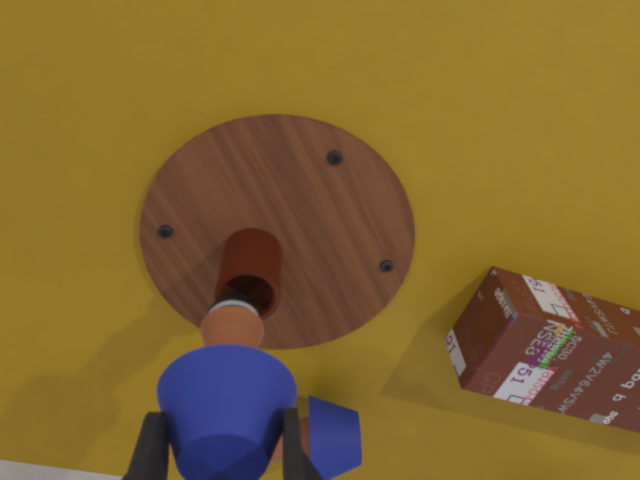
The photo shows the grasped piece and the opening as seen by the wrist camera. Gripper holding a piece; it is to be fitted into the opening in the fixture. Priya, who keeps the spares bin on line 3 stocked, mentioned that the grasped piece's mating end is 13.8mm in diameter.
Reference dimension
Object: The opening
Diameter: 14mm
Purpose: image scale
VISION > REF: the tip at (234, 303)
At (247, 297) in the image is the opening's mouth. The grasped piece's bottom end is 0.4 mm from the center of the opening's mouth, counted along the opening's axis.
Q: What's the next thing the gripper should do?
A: Tilt the piece's tail end 3 degrees to the left, pivoting on its tip. Shift the piece 3.4 mm to the right and 2.5 mm toward the viewer. Then push it straight in.
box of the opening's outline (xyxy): [222, 276, 272, 316]
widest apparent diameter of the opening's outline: 50 px
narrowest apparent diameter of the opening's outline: 39 px
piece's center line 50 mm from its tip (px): (222, 461)
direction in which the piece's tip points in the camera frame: [-0.08, -0.55, 0.83]
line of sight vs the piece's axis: 40 degrees
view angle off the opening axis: 38 degrees
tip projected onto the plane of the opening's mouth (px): (234, 302)
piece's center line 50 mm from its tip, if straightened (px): (211, 458)
